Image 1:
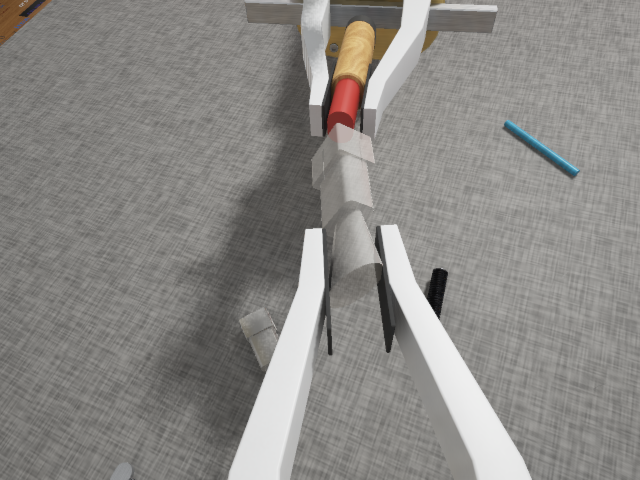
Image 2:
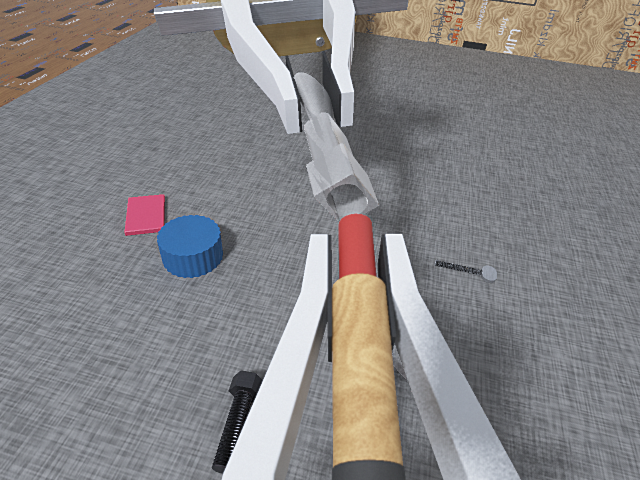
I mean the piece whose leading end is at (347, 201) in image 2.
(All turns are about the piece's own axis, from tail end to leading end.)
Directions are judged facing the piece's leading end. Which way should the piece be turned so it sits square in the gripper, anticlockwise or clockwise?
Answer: Clockwise
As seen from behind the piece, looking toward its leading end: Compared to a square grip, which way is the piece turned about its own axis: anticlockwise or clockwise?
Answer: Clockwise
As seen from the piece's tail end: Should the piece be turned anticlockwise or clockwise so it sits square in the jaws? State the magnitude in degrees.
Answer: Anticlockwise, 31°
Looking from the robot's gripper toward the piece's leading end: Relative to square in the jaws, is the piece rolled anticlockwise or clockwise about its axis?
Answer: Clockwise
